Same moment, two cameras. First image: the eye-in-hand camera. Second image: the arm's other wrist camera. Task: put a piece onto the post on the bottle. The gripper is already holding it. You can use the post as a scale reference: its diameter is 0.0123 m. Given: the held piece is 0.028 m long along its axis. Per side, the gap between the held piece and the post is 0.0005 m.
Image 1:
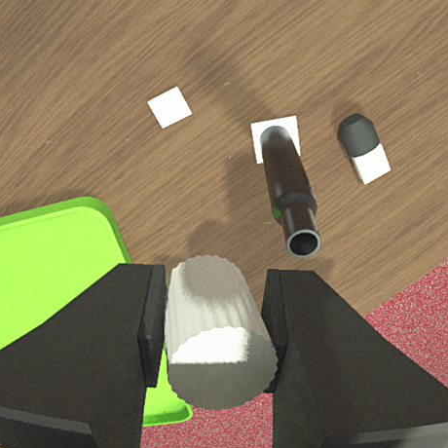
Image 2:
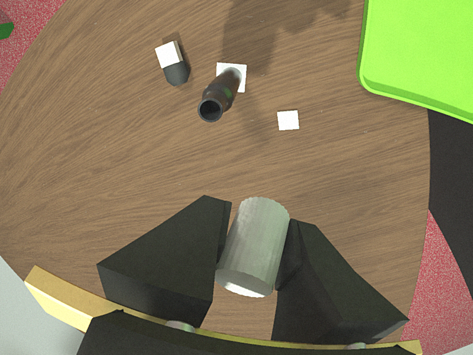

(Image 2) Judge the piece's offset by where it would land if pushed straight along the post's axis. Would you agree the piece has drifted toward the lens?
No
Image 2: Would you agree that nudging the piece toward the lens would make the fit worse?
No
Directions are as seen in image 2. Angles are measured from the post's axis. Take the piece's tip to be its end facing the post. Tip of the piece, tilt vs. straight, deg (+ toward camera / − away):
13°
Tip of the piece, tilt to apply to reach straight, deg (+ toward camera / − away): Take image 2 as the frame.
-13°
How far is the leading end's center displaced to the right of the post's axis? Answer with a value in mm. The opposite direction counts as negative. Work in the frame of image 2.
+30.4
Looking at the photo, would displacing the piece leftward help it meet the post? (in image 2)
Yes
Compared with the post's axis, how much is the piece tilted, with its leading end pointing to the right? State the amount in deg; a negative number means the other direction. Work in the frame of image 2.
+10
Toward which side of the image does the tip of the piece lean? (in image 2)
Right
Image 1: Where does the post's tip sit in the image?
x=303, y=244
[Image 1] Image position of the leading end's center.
x=204, y=292
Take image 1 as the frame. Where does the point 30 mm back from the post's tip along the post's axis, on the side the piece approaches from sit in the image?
x=318, y=307
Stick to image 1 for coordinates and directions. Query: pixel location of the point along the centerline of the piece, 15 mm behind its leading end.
x=213, y=330
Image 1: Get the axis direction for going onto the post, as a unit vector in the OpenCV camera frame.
[0.09, -0.53, 0.84]
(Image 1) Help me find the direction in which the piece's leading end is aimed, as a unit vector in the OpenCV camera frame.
[-0.07, -0.32, 0.94]
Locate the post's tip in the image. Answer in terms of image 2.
x=210, y=110
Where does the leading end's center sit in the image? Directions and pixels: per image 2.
x=263, y=215
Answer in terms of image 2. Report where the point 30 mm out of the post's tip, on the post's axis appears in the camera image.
x=194, y=135
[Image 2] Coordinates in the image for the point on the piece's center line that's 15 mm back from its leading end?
x=252, y=249
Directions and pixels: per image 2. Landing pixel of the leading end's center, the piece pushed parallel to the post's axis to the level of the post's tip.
x=263, y=158
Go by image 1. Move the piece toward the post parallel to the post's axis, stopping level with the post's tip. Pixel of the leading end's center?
x=211, y=198
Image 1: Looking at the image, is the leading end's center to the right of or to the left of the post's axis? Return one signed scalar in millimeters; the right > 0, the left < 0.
-28.3
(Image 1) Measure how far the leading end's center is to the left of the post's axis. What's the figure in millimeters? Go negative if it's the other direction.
+28.3
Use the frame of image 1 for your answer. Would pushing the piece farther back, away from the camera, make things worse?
No
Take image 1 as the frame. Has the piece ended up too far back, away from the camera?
No
